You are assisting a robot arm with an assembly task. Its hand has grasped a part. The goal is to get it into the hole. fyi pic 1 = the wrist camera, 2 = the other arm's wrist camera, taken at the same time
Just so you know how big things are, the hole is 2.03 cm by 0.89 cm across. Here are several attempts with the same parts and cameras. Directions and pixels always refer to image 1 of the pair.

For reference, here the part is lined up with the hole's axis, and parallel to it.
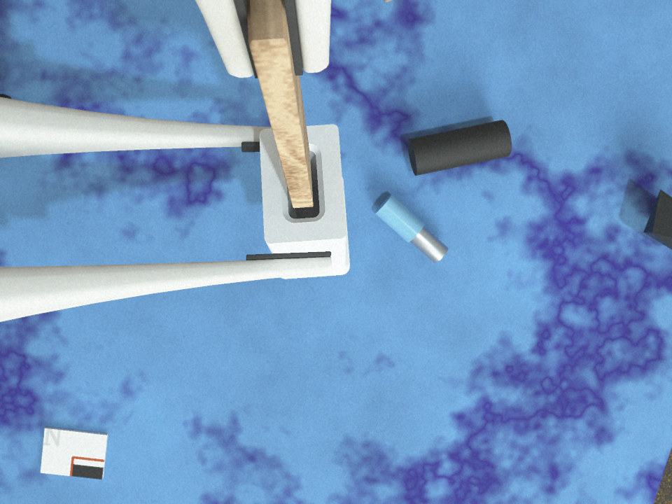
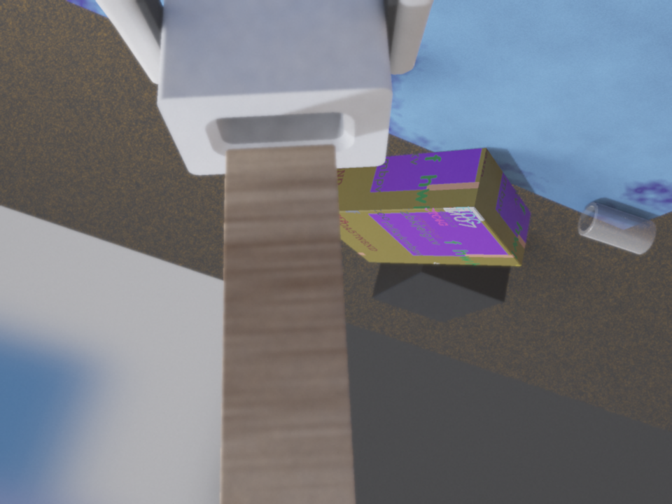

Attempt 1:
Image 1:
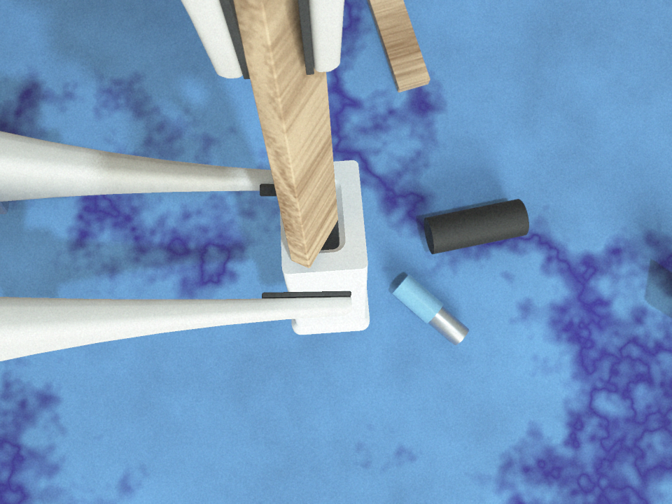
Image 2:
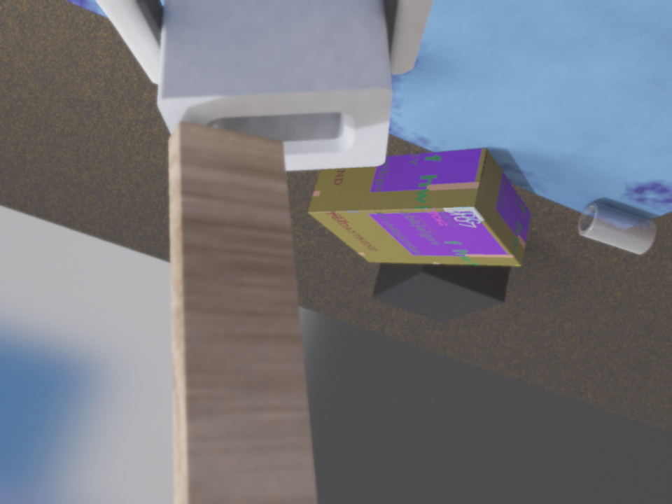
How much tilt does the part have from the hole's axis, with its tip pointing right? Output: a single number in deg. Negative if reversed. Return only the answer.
0.7
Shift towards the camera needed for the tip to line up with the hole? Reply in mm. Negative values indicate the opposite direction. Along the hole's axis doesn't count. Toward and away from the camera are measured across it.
-8
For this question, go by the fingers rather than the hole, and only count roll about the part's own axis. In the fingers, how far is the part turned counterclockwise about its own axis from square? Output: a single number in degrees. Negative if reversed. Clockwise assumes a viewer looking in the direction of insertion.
-30.5
